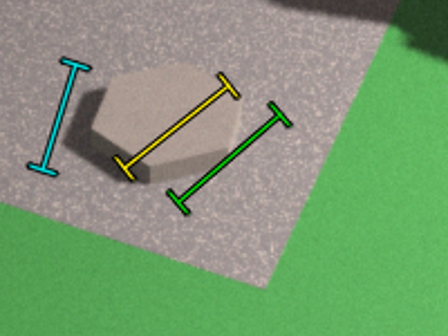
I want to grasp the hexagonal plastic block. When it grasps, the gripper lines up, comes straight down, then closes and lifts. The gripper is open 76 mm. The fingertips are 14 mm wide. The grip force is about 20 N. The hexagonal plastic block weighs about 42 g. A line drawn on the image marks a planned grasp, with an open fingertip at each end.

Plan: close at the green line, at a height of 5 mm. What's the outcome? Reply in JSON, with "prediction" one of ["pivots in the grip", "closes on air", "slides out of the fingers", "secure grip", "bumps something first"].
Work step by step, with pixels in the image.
Open fingertips: [178, 202] and [280, 114]
Way in: clear.
The fingers overlap it by 7 mm from their tips.
They meet a corner or a slope.
That's too steep for friction to hold.
Answer: {"prediction": "slides out of the fingers"}
